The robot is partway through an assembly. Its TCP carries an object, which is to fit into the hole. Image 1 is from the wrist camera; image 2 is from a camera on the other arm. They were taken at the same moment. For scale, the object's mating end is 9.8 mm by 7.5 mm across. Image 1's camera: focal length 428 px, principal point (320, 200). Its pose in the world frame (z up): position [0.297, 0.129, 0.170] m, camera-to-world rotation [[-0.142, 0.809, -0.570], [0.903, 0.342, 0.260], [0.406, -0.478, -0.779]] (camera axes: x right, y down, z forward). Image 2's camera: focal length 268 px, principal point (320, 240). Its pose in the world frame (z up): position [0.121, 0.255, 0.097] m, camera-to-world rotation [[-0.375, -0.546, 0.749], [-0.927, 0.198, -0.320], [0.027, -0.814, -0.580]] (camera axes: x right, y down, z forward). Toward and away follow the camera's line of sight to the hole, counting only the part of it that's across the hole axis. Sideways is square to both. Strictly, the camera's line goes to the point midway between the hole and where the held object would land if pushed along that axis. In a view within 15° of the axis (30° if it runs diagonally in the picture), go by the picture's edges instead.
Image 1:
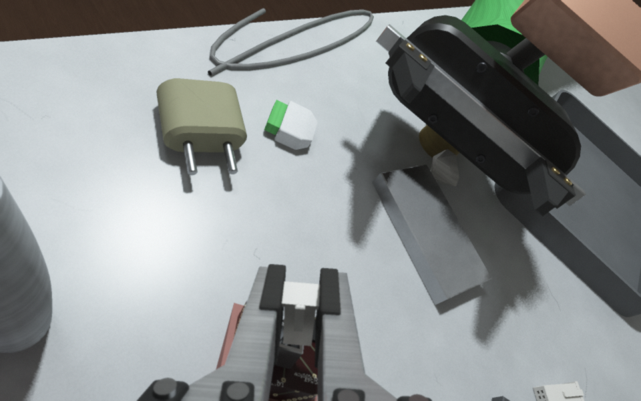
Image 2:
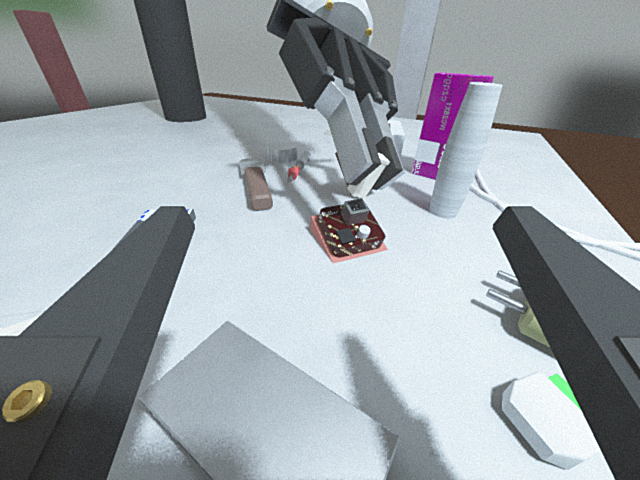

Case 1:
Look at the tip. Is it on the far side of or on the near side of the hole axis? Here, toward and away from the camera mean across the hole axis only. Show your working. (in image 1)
Image 1: tip at (298, 335), hole at (287, 336)
Image 2: tip at (355, 193), hole at (357, 205)
Let g be the gap along the axis, d the offset away from image 1's camera, and s the offset to the right in image 1
s ≈ 2.8 mm
In image 1 it looks 2.4 mm out along the axis: 0.63 g + 0.78 d - 0.01 s = 2.4
In image 2 it looks 6.4 mm out along the axis: 0.74 g - 0.66 d - 0.13 s = 6.4
Solving: g = 6.9 mm, d = -2.5 mm
=> near side

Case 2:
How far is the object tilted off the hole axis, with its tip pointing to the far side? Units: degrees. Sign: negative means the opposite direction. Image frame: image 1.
+15

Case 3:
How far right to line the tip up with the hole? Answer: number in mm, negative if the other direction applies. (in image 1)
-2.8

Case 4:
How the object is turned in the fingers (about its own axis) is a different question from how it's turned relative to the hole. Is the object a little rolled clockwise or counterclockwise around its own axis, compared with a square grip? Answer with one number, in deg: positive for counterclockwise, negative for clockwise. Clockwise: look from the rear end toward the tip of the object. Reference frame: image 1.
-1
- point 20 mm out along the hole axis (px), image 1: (310, 305)
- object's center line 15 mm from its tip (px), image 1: (299, 312)
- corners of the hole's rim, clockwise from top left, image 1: (275, 323), (300, 330), (299, 349), (273, 341)
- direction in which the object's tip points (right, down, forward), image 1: [-0.08, 0.72, 0.69]
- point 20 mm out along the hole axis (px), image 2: (366, 180)
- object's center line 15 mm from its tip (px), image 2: (368, 172)
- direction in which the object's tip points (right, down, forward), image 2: [-0.43, 0.71, 0.56]
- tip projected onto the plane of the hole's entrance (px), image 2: (352, 201)
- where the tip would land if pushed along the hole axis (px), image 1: (290, 345)

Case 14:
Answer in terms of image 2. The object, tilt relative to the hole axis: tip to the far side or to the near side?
near side

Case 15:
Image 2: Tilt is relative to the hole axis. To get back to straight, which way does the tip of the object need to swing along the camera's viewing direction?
Away from the camera
